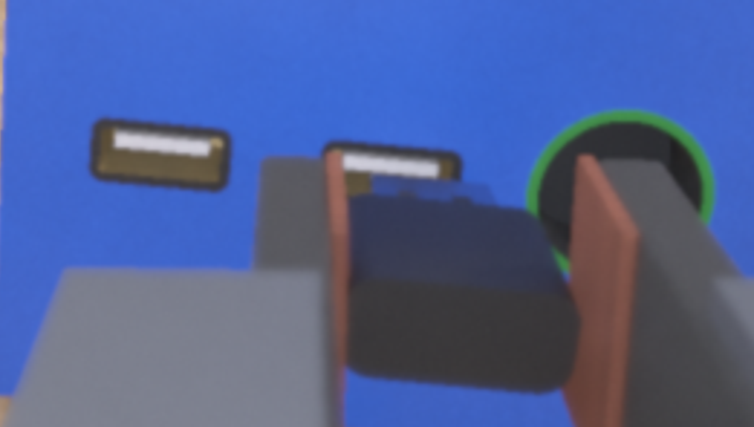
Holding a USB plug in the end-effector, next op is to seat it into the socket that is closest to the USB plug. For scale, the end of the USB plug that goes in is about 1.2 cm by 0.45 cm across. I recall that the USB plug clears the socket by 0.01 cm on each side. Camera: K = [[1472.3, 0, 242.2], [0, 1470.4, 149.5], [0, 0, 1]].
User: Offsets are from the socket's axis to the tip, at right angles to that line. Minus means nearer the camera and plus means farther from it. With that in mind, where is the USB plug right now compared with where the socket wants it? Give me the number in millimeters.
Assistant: +1.9 mm
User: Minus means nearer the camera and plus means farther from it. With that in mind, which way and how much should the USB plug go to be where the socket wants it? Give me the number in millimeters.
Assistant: -1.9 mm
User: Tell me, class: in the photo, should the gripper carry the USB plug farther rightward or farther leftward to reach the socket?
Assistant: It should carry it farther leftward.
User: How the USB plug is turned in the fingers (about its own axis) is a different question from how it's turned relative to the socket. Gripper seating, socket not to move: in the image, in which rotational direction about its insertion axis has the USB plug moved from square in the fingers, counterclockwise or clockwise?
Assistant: Clockwise
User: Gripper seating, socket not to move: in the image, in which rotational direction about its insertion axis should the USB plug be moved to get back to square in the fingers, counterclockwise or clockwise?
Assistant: Counterclockwise
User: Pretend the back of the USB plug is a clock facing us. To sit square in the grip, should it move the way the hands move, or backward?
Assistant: It should move backward, 5.0°.
